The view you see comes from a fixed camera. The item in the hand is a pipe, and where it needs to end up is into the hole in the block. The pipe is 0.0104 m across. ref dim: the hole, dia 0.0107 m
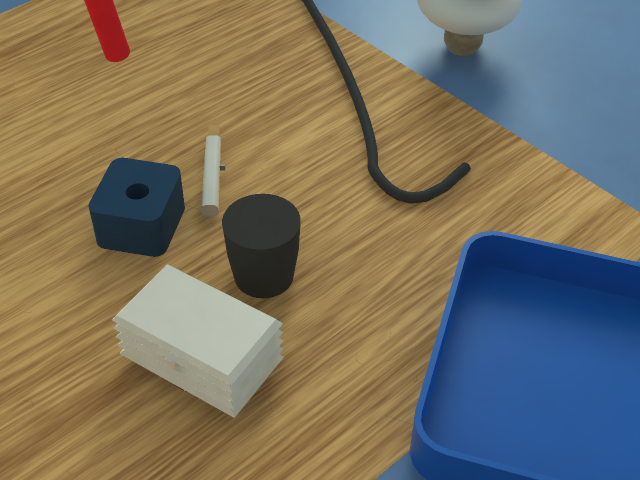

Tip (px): x=117, y=53
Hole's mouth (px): x=137, y=191
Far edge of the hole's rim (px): x=136, y=183
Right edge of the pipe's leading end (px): x=130, y=50
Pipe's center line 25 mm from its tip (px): x=100, y=5
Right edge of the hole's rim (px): x=149, y=189
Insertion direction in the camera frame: [-0.01, 0.69, 0.73]
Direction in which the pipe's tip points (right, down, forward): [0.10, 0.58, 0.81]
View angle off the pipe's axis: 50 deg
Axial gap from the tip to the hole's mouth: 70.2 mm
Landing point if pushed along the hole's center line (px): x=139, y=180
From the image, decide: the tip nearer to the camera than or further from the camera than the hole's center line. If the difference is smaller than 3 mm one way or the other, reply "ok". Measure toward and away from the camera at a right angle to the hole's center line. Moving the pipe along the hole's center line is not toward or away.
Further
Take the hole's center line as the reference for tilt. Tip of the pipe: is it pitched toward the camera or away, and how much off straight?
Away, 6°
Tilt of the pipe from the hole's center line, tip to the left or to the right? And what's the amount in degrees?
Right, 8 deg
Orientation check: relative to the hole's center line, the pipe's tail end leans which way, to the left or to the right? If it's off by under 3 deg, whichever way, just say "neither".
Left
